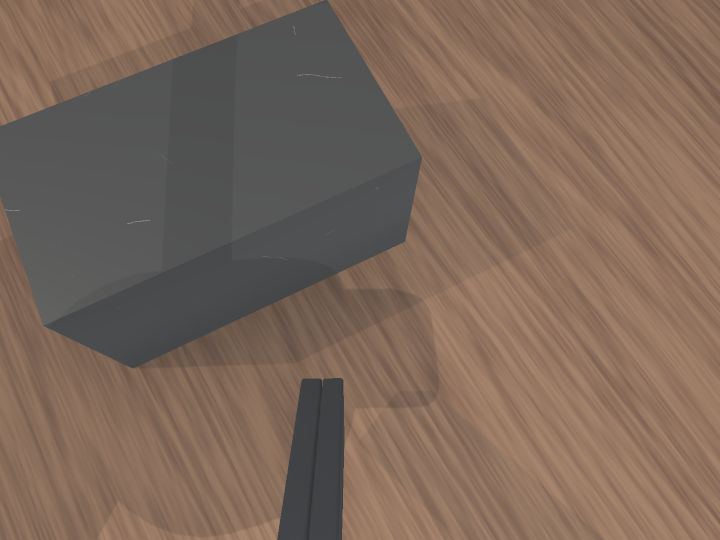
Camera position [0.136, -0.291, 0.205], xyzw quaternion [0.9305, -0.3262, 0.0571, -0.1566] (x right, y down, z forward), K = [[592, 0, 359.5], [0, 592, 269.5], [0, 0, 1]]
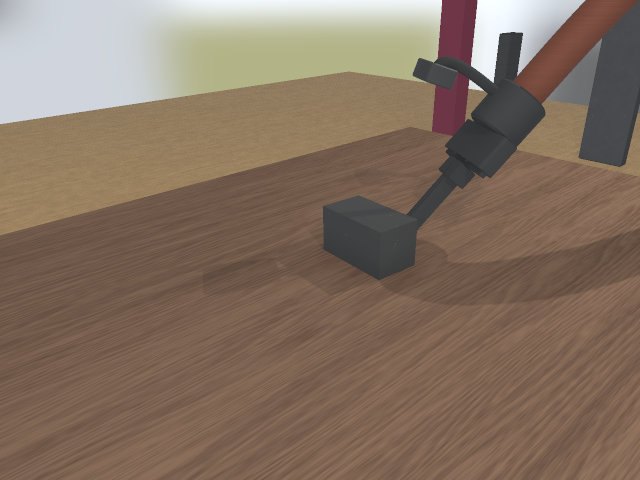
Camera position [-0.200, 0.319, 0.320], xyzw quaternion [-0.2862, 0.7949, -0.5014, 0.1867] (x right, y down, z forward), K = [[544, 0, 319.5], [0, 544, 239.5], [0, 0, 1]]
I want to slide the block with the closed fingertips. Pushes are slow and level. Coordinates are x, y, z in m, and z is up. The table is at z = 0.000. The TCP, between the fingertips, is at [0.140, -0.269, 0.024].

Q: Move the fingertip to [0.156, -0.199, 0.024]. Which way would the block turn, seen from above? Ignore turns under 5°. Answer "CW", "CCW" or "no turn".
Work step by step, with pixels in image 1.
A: The push goes from [323, 408] to [232, 210].
In image 1, it goes mostly up.
The center of mass is at [223, 195]. Projected to the push's height, it's at [228, 205].
The push's line passes through the center of mass.
Pushing up, through the center of mass, slides it with almost no turn.
Answer: no turn

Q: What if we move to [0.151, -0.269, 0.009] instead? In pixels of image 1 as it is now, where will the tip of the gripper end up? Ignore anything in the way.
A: [350, 393]

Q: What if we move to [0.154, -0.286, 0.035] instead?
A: [397, 421]

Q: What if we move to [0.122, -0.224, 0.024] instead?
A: [187, 331]
